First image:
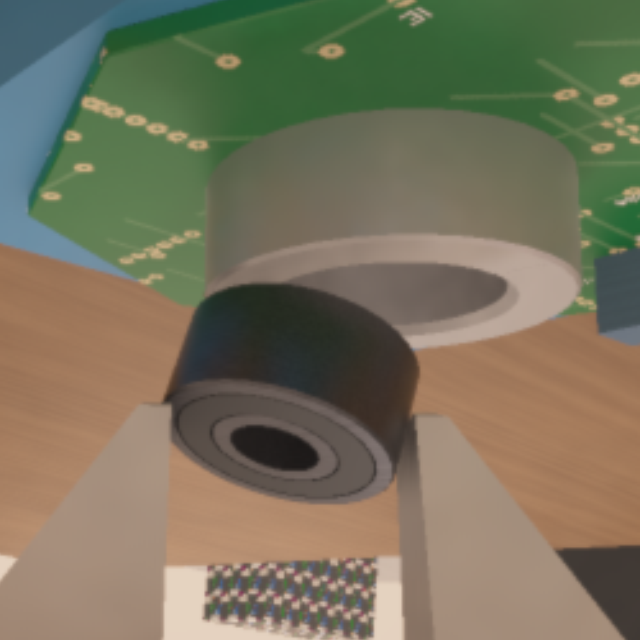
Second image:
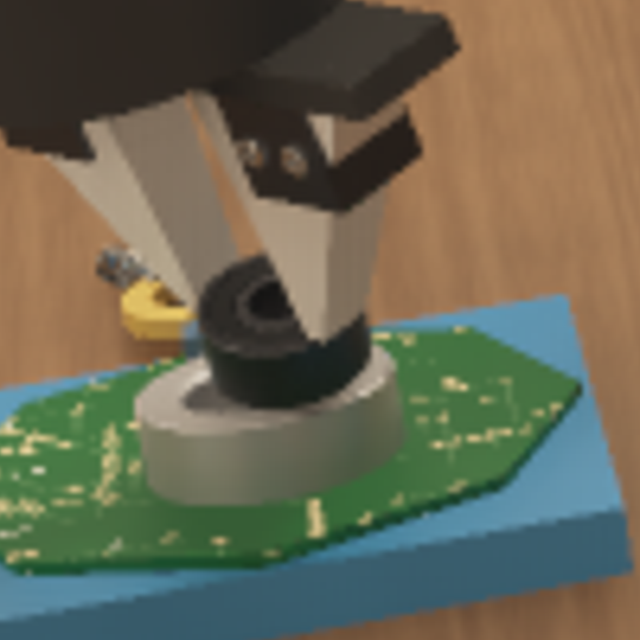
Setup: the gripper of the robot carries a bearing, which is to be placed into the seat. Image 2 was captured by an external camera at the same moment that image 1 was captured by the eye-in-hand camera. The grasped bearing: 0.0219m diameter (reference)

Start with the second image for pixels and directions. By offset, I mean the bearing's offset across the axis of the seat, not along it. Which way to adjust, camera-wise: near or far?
Far.

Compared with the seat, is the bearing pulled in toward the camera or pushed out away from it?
Pulled in

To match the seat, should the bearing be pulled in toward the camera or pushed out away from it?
Pushed out

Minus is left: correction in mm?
-4.0 mm

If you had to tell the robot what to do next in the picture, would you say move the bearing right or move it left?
I'd say move it left.

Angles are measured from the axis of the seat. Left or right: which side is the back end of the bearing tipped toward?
Left

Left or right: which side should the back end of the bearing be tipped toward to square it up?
Right

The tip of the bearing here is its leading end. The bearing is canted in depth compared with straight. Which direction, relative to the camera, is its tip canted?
Away from the camera

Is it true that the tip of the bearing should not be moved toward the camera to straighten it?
No
